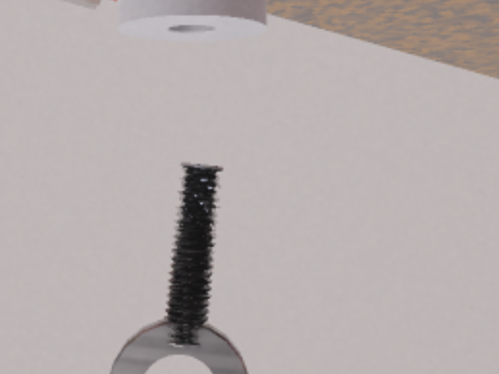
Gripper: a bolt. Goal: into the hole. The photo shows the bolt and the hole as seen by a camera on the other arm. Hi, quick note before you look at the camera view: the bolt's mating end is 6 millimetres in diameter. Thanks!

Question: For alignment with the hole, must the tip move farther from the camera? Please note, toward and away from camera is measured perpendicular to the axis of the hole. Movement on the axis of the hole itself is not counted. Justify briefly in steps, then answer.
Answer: Tip at (202, 164), hole at (192, 29)
Gap along the axis ≈ 17.4 mm
Pushed straight in, it lands at (201, 34)
Its miss has a component of 4.6 px farther from the camera
Scale that way ≈ 1.32 px/mm
Offset = 4.6 / 1.32 = 3.5 mm
=> No

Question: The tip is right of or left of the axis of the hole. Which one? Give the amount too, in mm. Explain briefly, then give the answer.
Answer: Tip at (202, 164), hole at (192, 29)
Gap along the axis ≈ 17.4 mm
Pushed straight in, it lands at (201, 34)
Its miss has a component of 9.8 px right
Scale that way ≈ 7.59 px/mm
Offset = 9.8 / 7.59 = 1.3 mm
=> 1.3 mm right

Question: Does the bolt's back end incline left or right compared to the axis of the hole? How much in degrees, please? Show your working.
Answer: Tip at (202, 164)
20 mm back along its center line: (186, 318)
If it were straight, that would be at (202, 319)
The difference has a component of 15.9 px left
At about 7.72 px/mm, that's 15.9 / 7.72 = 2.1 mm
Its back end leans asin(2.1 / 20) = 6° that way, so its tip points right
=> 6° left

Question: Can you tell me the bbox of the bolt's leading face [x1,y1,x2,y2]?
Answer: [180, 162, 223, 167]

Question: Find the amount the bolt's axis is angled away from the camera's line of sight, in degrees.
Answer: 89

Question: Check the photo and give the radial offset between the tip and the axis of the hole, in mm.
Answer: 3.7
